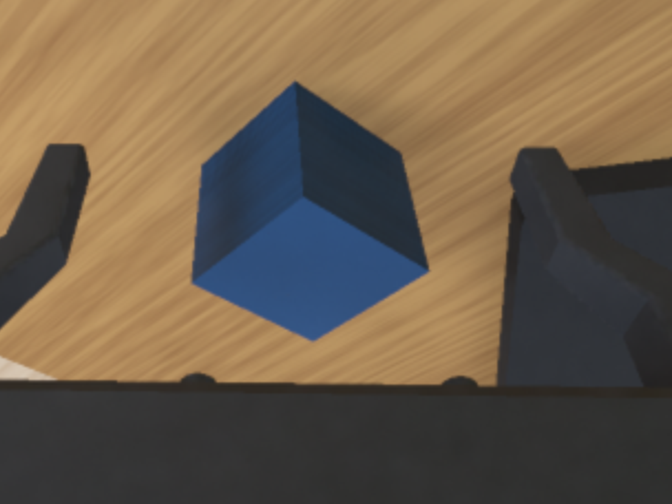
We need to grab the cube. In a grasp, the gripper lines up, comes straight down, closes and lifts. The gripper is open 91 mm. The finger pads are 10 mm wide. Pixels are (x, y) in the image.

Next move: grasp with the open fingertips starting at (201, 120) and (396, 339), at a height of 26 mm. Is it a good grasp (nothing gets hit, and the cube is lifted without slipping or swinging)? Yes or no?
Yes
